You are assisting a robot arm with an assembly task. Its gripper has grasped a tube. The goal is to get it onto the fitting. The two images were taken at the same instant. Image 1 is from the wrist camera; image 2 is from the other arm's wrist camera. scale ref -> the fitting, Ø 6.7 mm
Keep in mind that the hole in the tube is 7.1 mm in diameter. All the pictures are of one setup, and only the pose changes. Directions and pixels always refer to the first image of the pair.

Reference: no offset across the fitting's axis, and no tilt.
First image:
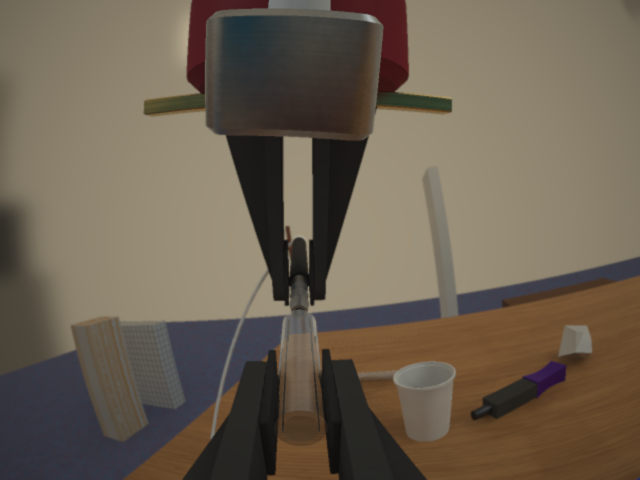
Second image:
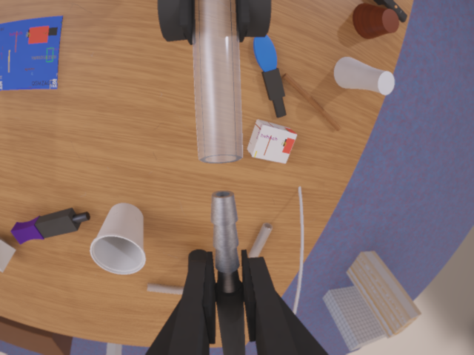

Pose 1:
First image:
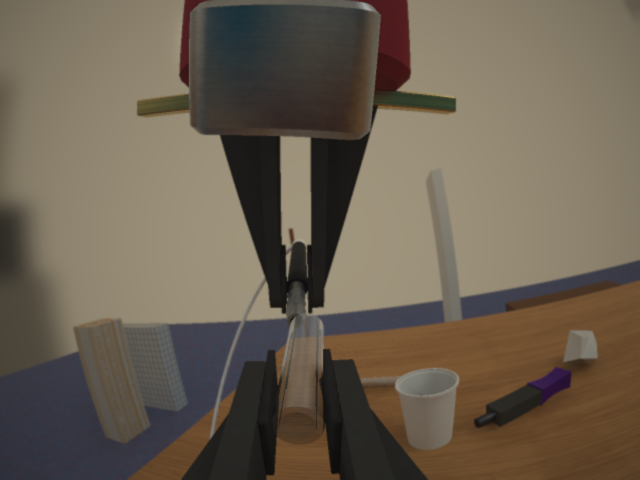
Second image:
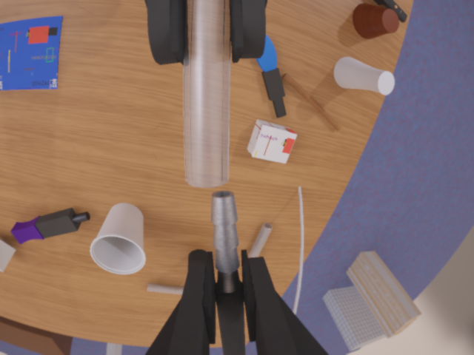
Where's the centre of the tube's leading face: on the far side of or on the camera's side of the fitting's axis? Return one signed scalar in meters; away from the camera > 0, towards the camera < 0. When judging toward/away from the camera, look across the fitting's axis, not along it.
0.0006

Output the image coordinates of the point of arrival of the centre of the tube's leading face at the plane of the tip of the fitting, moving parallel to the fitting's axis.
[306, 323]

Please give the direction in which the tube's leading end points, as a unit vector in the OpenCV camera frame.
[0.00, -0.18, 0.98]

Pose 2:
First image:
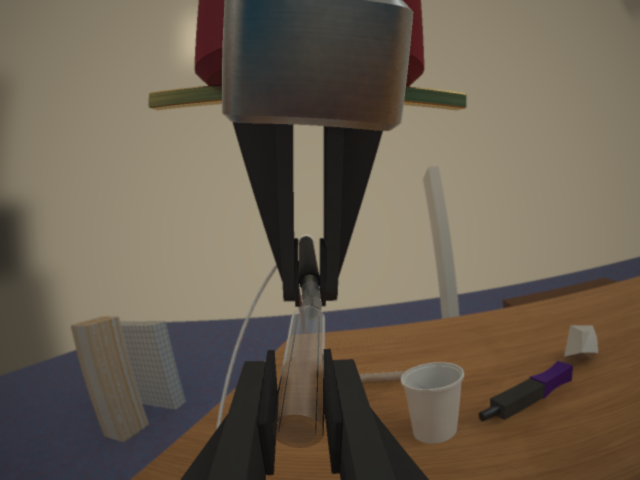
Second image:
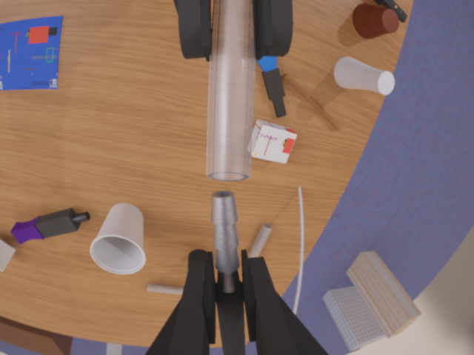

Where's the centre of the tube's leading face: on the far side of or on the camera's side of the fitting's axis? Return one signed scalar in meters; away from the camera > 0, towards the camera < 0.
-0.0001

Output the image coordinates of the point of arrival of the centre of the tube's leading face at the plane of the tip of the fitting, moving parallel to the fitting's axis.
[307, 313]

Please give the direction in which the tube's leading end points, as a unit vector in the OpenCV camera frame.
[0.02, -0.27, 0.96]
